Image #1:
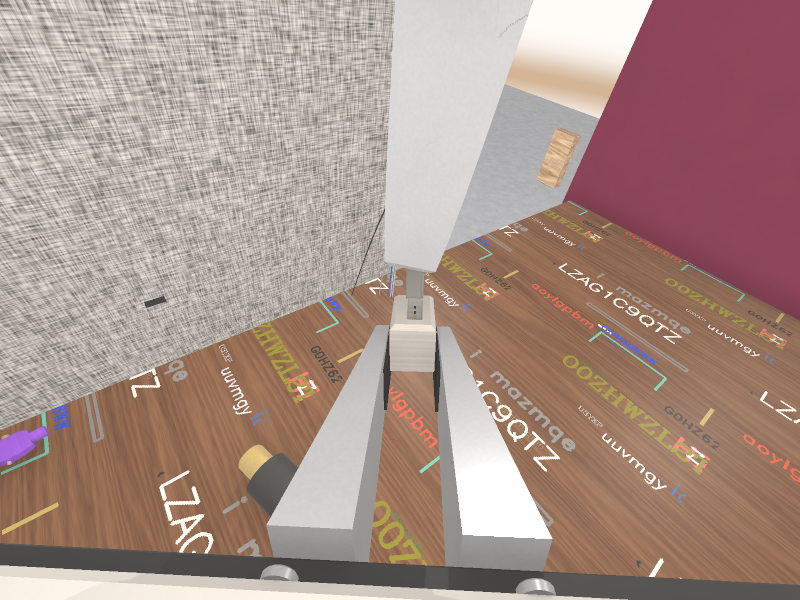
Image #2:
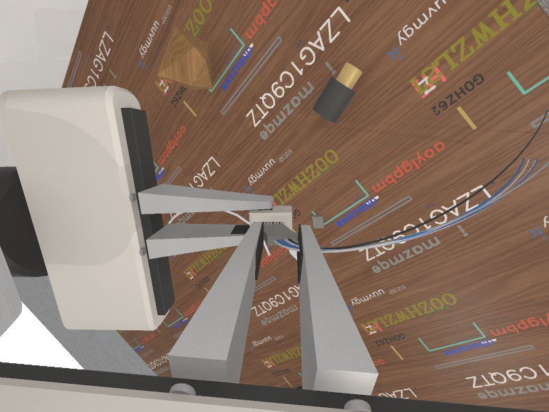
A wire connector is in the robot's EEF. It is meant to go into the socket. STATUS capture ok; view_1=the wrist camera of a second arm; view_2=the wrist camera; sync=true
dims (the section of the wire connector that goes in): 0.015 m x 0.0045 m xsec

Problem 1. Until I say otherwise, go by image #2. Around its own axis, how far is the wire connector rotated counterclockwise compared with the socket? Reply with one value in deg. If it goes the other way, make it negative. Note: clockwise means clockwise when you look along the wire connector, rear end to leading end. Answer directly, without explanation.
-5
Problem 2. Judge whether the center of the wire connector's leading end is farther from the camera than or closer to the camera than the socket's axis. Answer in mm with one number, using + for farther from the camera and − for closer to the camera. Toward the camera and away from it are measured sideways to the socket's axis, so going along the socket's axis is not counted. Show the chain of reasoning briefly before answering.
Image #2: leading end at [270, 228], socket at [270, 226]
Image #1: leading end at [415, 298], socket at [414, 308]
Let g be the gap along the axis, d the offset away from image #2's camera, and s the offset to the right in image #2
s ≈ 0.1 mm
In image #2 it looks 1.2 mm out along the axis: 0.34 g + 0.94 d = 1.2
In image #1 it looks 3.3 mm out along the axis: 0.9 g - 0.09 d + 0.43 s = 3.3
Solving: g = 3.6 mm, d = 0.0 mm
Final answer: 0.0
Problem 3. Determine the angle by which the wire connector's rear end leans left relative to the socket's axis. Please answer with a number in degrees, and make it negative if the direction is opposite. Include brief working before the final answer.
Leading end at [270, 228]
10 mm back along its center line: [277, 234]
If it were straight, that would be at [269, 235]
The difference has a component of 7.7 px right
At about 1.95 px/mm, that's 7.7 / 1.95 = 3.9 mm
Its rear end leans asin(3.9 / 10) = 23° that way, so its leading end points left
Final answer: -23
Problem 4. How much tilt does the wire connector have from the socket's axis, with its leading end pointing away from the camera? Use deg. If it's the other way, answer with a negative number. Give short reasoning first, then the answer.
Leading end at [270, 228]
10 mm back along its center line: [277, 234]
If it were straight, that would be at [269, 235]
The difference has a component of 1.6 px closer to the camera
At about 1.82 px/mm, that's 1.6 / 1.82 = 0.9 mm
Its rear end leans asin(0.9 / 10) = 5° that way, so its leading end points farther from the camera
Final answer: 5
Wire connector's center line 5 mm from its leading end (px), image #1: [415, 282]
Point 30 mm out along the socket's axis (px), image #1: [417, 216]
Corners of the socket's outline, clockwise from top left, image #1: [407, 298], [422, 299], [422, 320], [406, 319]
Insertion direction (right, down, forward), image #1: [0.00, 0.91, 0.42]
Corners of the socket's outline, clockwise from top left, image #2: [256, 222], [284, 221], [284, 229], [257, 230]
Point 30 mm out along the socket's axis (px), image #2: [266, 248]
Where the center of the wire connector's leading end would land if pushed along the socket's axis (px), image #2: [270, 226]
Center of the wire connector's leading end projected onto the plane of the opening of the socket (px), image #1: [414, 308]
